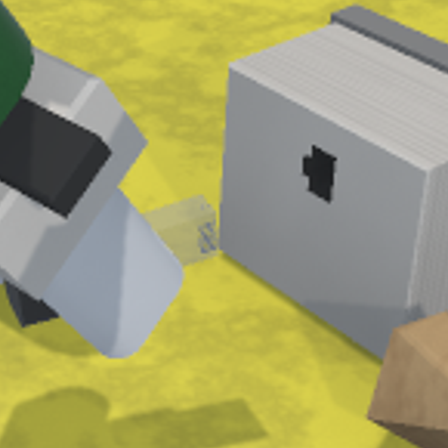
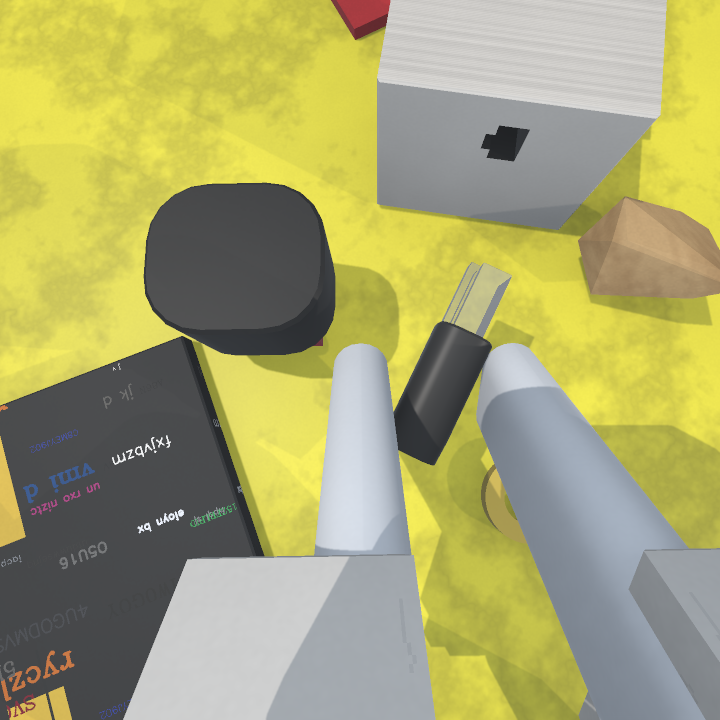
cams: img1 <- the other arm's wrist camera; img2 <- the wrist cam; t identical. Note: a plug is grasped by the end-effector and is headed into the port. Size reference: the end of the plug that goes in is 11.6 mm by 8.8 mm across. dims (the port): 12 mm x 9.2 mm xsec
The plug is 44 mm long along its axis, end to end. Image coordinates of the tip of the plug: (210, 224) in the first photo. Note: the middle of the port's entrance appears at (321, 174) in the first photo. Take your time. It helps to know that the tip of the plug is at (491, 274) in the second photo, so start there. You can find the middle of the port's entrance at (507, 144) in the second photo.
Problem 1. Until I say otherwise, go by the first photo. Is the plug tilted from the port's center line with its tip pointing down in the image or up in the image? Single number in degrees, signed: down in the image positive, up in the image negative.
+6

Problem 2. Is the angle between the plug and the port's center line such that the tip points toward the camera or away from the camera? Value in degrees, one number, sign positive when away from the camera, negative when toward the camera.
-17

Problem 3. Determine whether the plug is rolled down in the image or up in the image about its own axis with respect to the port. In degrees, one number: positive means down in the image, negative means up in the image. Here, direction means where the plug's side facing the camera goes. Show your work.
Across its tip, its midline runs from (209, 203) to (211, 246)
Matched to the port, that would run from (208, 202) to (212, 246)
So it's rolled about 2° down in the image
So: +2
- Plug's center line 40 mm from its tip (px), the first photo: (29, 284)
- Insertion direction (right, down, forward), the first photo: [0.81, -0.30, 0.51]
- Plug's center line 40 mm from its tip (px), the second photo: (415, 434)
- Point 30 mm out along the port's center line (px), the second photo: (493, 262)
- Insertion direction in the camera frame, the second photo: [0.15, -0.97, 0.17]
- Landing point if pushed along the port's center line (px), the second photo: (507, 144)
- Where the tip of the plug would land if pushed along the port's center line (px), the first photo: (321, 173)

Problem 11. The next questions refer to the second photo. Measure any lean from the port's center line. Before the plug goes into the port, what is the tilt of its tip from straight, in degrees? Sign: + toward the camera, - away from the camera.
+4°

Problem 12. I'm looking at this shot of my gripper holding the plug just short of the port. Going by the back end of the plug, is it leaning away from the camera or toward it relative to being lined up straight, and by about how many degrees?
Away from the camera, 4°
